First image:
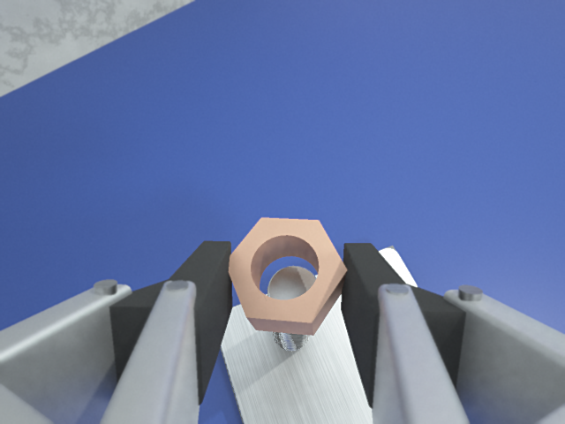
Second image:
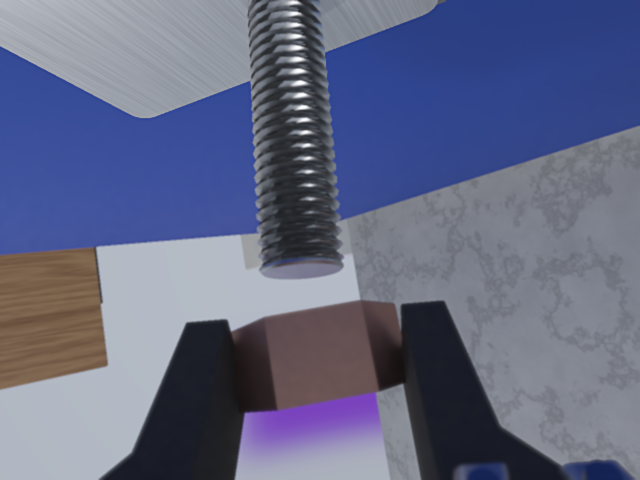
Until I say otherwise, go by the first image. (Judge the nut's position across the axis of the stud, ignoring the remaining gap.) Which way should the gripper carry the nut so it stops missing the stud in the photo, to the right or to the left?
It should carry it to the right.
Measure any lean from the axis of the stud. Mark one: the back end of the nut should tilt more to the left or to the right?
right
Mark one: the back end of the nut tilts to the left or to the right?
left
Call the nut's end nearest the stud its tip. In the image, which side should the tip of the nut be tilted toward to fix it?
Left
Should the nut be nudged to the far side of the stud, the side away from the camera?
Yes
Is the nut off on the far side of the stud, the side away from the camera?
No
